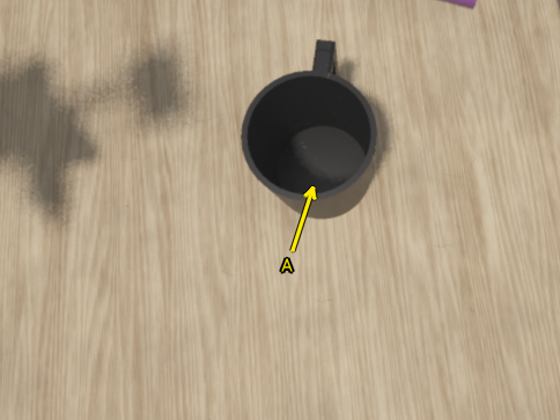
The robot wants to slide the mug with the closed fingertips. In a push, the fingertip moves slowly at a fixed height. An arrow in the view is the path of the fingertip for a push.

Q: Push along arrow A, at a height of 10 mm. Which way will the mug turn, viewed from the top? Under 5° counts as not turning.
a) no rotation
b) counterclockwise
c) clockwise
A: a
